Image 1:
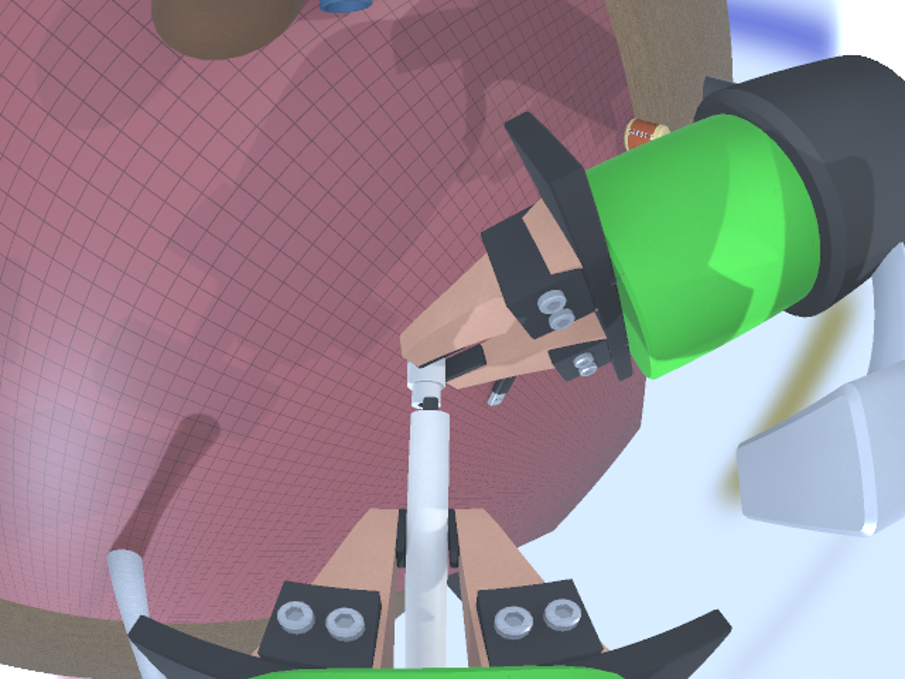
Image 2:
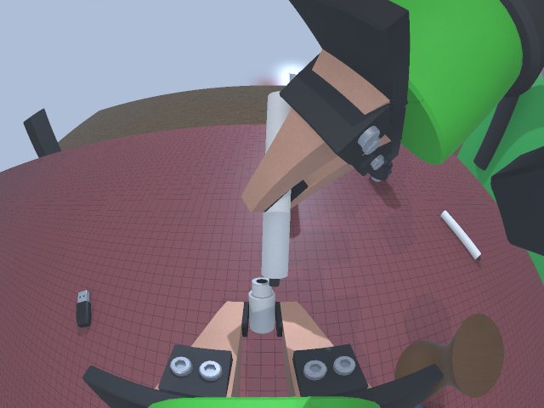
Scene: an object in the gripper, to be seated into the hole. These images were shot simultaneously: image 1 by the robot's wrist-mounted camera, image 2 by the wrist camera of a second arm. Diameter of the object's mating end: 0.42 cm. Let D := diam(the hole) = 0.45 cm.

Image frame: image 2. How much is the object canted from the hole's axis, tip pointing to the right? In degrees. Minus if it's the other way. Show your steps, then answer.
Tip at (274, 285)
50 mm back along its center line: (278, 158)
If it were straight, that would be at (275, 157)
The difference has a component of 2.9 px to the right
At about 2.62 px/mm, that's 2.9 / 2.62 = 1.1 mm
Its tail end leans asin(1.1 / 50) = 1° that way, so its tip points to the left
Answer: -1
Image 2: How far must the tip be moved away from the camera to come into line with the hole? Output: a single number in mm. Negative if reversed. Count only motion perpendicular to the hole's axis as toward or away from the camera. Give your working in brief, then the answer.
Image 2: tip at (274, 285), hole at (261, 281)
Image 1: tip at (430, 398), hole at (426, 405)
Let g be the gap along the axis, d the offset away from image 2's camera, and s the offset to the right in image 2
s ≈ 5.1 mm
In image 2 it looks -1.7 mm out along the axis: 0.92 g + 0.39 d - 0.01 s = -1.7
In image 1 it looks 1.3 mm across the axis (right is positive): -0.84 d - 0.53 s = 1.3
Solving: g = 0.2 mm, d = -4.8 mm
Answer: 4.8
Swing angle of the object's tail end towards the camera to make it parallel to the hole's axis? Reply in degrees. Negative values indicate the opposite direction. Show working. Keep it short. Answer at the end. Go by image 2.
If it were straight, the object would be seen about 66° from end-on
It's seen about 68° from end-on
Its tail end leans 68 - 66 = 2° further from the camera, so its tip points nearer to the camera
Answer: 2
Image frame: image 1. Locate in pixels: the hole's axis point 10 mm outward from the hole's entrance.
(426, 438)
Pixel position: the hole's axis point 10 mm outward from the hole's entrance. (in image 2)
(261, 258)
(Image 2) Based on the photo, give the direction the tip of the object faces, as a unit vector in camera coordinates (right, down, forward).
[-0.03, 1.00, 0.01]
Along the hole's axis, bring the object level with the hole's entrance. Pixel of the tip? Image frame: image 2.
(274, 285)
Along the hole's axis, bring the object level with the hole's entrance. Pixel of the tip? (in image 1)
(430, 398)
